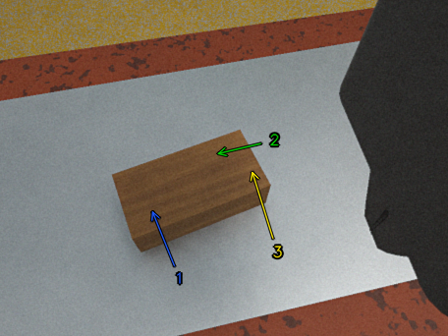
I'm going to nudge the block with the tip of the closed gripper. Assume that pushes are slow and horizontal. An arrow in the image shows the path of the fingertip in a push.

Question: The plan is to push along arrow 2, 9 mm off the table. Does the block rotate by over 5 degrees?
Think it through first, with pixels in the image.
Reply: The push goes from [260, 143] to [218, 153].
In the image, it goes mostly left.
The center of mass is at [191, 189]. Projected to the push's height, it's at [192, 193].
The push's line passes above the center of mass.
Pushing left, above the center of mass, turns it counterclockwise.
Answer: Yes.
